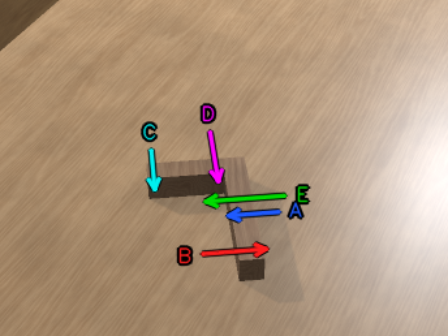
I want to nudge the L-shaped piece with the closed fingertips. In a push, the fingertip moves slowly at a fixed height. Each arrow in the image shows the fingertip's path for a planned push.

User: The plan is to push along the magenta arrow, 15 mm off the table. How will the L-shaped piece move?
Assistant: It slides along with almost no turn.

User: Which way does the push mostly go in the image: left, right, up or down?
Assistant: down

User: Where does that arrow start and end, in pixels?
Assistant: From [210, 132] to [218, 181]
